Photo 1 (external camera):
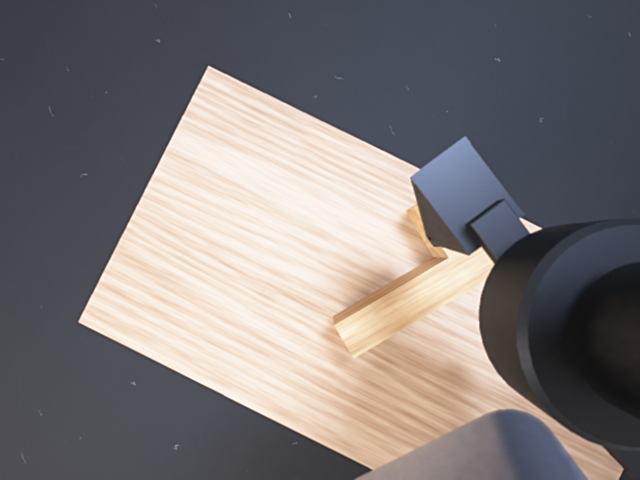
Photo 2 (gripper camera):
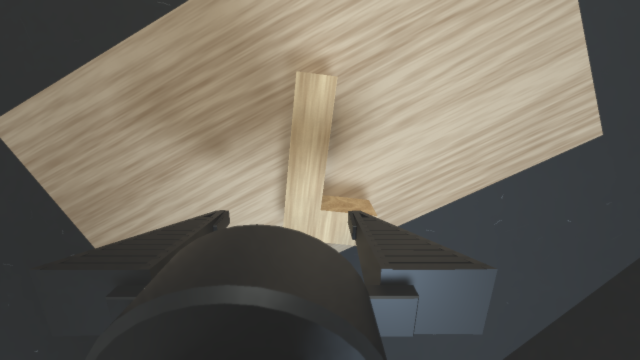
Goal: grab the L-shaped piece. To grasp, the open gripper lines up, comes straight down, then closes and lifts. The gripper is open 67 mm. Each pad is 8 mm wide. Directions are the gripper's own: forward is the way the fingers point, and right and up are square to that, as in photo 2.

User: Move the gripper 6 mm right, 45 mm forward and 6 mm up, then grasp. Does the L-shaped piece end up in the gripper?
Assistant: Yes

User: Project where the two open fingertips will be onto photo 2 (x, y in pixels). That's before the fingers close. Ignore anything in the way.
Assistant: (256, 183) and (348, 183)

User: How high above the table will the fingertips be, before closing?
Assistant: 8 mm

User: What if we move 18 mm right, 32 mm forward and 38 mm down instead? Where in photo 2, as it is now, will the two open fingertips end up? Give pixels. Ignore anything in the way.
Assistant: (273, 246) and (364, 246)

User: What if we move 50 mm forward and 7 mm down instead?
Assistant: (251, 196) and (339, 197)

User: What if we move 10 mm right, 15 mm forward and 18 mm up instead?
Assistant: (250, 179) and (361, 179)

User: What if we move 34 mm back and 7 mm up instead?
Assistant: (203, 235) and (357, 235)

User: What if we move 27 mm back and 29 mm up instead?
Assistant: (204, 182) and (357, 183)

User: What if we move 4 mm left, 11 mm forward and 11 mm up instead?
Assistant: (226, 191) and (338, 191)

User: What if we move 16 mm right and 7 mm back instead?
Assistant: (255, 221) and (378, 222)
